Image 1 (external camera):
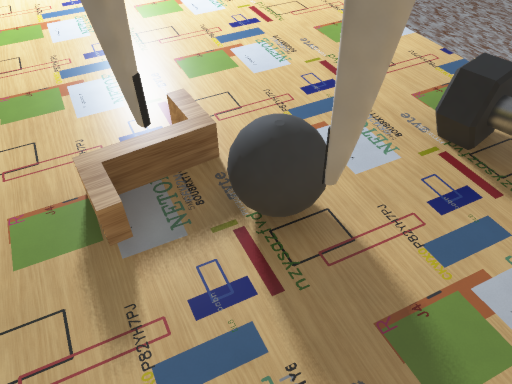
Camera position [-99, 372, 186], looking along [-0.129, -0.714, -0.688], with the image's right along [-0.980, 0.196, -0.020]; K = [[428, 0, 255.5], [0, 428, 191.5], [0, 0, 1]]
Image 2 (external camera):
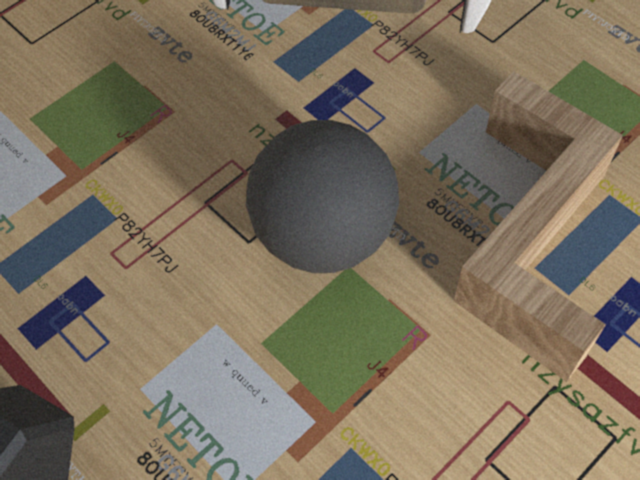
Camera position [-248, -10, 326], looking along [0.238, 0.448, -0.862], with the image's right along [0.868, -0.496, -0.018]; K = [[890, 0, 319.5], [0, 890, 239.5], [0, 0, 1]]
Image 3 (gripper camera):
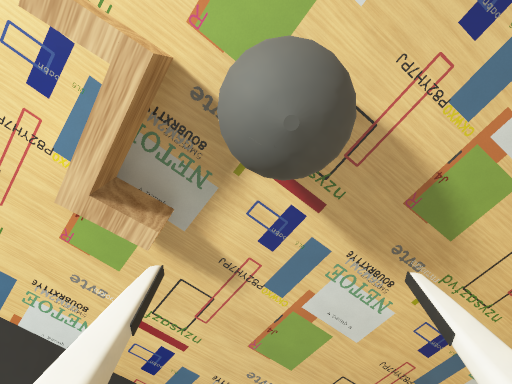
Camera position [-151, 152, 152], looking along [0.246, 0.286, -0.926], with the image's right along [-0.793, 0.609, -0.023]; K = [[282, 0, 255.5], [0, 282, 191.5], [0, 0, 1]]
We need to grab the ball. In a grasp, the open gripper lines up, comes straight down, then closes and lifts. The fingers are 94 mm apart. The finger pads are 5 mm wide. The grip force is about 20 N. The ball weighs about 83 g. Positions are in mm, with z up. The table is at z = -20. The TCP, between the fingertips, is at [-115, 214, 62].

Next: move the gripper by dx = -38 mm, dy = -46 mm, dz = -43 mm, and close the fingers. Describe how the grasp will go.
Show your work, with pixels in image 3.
Open fingertips: [184, 102] and [392, 106]
Their height above the table: 38 mm
Way in: clear.
The fingers overlap it by 26 mm from their tips.
Width at the pads: 61 mm
Once gripped, the pads press on it about 15° from head-on.
Weight: about 83 g
Center of mass: [285, 112], 5 mm horizontally from the middle of where it's gripped
The pads can hold that.
Answer: It's held firmly, and lifts cleanly.
